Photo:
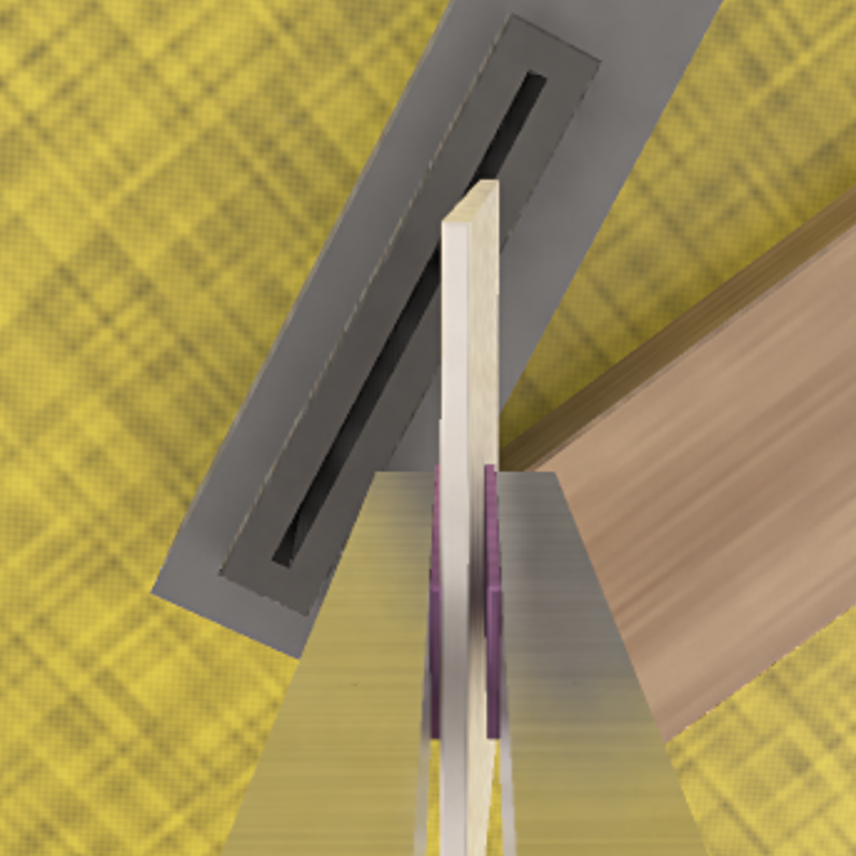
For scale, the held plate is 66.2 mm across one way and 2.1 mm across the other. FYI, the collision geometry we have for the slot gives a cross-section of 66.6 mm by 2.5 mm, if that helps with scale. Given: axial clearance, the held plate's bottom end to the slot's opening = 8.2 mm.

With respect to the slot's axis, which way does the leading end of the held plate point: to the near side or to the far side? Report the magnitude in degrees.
far side, 4°
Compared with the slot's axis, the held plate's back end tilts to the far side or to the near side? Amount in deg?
near side, 4°
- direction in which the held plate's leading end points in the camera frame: [0.06, -0.11, 0.99]
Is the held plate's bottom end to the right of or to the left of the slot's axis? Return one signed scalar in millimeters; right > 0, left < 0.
7.0
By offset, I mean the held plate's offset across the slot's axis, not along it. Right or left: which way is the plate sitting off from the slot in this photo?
right
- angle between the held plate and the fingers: 10°
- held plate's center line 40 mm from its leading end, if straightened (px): (522, 632)
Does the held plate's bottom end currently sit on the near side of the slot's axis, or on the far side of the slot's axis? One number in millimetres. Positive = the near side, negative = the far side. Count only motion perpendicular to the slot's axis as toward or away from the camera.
-16.2
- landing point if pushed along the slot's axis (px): (483, 446)
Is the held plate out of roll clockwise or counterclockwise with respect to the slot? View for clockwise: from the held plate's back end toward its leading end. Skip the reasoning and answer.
counterclockwise
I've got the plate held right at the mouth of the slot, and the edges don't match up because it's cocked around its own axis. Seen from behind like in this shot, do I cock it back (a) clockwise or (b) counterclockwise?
a
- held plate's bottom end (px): (488, 469)
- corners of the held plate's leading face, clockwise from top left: (480, 186), (499, 186), (495, 739), (477, 739)
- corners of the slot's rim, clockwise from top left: (527, 71), (546, 81), (290, 566), (272, 557)
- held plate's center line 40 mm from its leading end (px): (461, 610)
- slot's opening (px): (406, 324)
